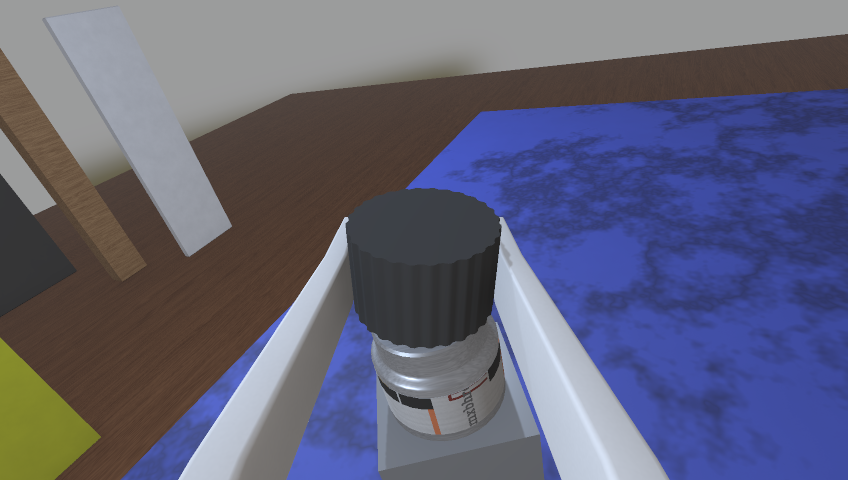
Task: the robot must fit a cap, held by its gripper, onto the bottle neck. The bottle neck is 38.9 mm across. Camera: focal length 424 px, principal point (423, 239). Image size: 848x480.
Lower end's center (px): (423, 297)
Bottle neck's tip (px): (426, 310)
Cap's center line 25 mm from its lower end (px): (423, 231)
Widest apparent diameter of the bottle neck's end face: 112 px
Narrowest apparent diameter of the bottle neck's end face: 74 px
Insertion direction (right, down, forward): [0.20, 0.83, 0.52]
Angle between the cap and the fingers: 90°
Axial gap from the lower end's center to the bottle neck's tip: 6 mm
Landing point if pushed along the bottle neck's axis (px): (427, 310)
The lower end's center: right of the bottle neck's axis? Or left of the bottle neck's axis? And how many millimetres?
0 mm
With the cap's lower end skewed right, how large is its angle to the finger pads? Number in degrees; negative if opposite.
0
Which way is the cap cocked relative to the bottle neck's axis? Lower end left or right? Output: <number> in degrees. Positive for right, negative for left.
-11
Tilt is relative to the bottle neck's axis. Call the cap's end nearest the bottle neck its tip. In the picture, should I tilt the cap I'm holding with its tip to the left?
No
